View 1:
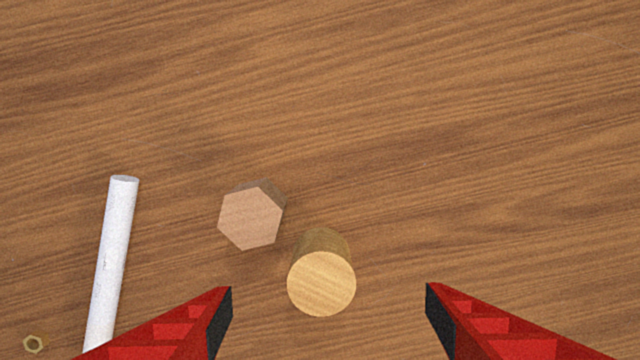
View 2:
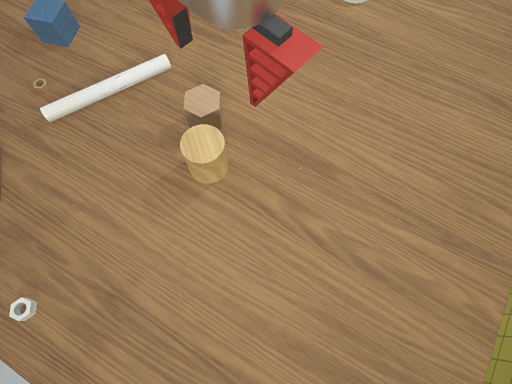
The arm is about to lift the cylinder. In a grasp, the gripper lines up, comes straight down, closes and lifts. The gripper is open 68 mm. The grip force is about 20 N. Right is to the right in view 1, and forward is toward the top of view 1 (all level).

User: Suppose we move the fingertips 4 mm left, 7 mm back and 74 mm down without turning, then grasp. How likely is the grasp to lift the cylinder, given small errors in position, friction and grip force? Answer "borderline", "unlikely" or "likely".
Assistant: unlikely

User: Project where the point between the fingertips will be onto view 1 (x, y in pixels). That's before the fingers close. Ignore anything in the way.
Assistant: (319, 244)

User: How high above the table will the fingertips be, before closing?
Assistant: 39 mm
